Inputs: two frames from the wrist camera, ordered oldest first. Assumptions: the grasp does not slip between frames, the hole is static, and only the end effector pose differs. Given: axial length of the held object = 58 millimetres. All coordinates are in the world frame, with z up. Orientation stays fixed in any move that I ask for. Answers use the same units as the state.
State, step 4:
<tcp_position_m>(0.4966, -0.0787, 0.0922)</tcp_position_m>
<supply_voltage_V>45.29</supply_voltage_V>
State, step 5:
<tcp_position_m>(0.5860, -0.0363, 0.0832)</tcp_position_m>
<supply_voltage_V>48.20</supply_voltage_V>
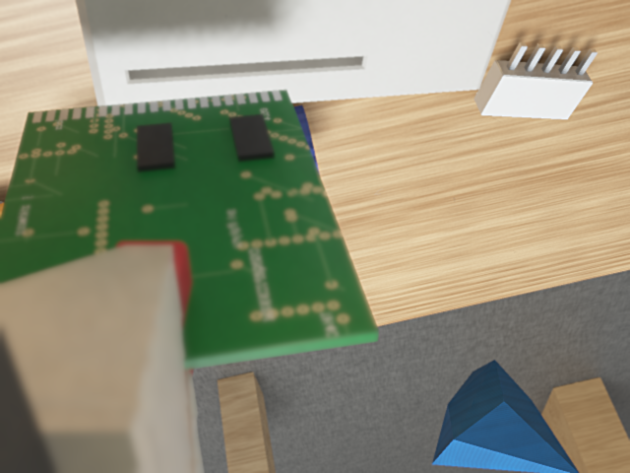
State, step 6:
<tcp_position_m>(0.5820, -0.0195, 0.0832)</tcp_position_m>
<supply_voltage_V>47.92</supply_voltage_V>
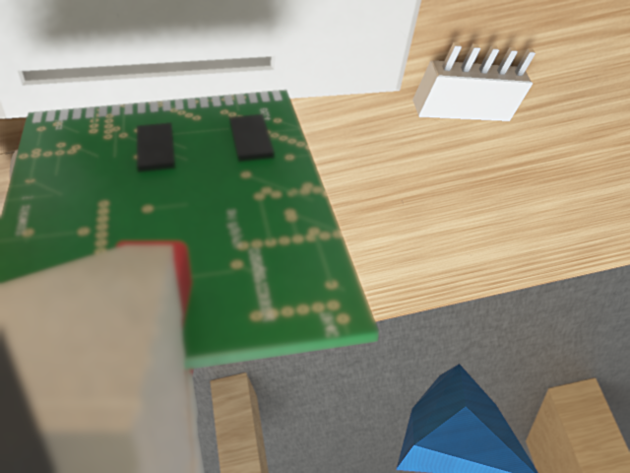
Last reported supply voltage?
47.92 V
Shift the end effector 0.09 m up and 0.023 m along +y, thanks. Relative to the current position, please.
(0.0000, 0.0230, 0.0900)
